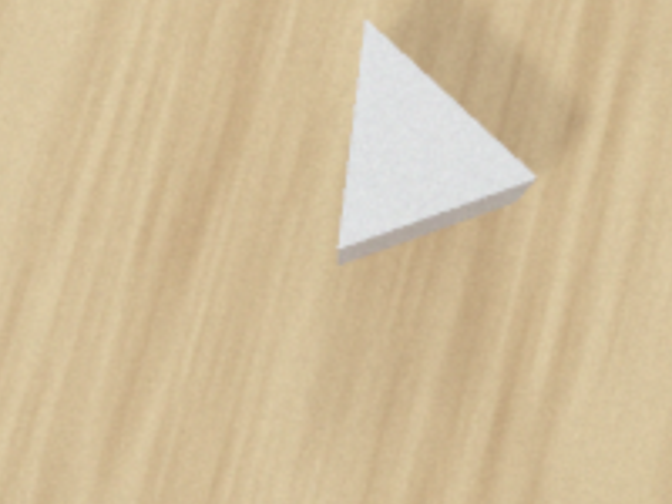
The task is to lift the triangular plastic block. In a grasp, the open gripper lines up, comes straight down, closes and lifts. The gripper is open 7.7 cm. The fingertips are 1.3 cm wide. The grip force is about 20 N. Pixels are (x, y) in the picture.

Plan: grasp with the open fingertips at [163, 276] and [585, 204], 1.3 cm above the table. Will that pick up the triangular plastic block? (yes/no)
yes
